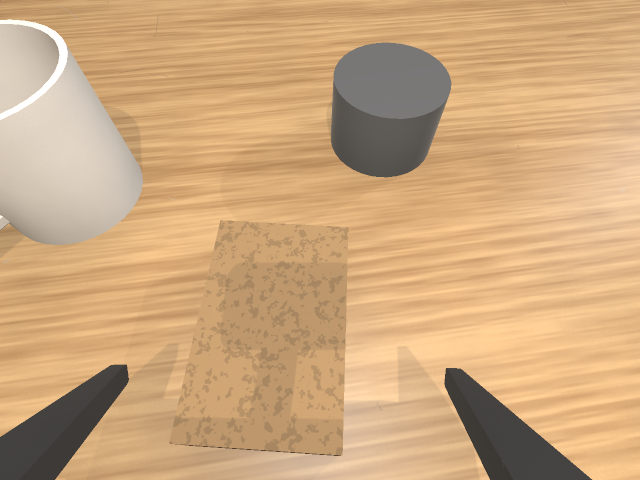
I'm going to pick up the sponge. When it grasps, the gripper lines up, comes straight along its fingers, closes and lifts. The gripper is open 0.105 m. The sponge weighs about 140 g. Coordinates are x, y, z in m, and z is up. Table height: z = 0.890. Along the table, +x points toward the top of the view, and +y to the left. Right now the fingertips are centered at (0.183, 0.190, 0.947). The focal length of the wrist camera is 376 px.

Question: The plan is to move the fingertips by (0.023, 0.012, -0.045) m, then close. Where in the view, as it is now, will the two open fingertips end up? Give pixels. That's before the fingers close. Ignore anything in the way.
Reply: (156, 339) and (381, 342)

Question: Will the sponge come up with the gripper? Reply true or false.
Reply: true
